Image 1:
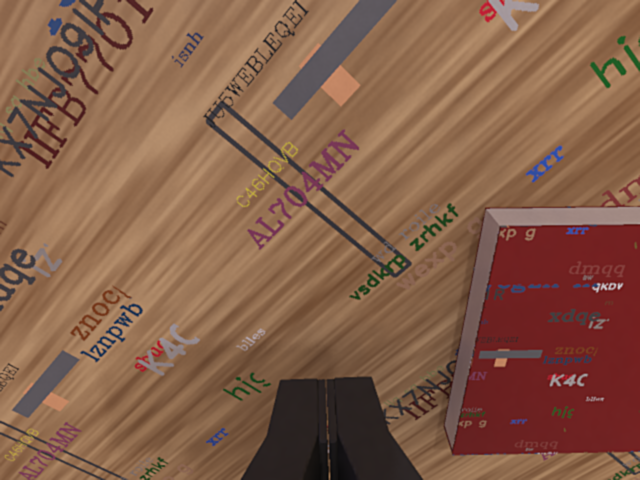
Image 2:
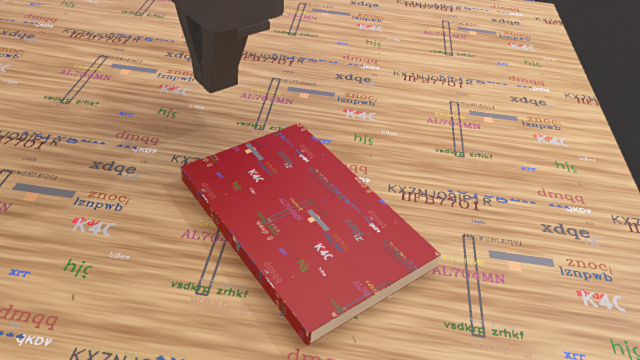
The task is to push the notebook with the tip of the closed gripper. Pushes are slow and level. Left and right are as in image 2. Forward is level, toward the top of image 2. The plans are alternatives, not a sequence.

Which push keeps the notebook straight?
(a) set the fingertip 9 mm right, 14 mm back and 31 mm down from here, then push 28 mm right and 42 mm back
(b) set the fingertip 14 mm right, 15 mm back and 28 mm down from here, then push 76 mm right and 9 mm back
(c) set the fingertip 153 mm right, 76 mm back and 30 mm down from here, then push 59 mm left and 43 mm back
(a)

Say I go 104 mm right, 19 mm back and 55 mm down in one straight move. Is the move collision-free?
No.

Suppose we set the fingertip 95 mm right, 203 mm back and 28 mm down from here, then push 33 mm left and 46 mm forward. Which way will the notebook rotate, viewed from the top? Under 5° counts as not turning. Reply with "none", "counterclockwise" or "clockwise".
clockwise
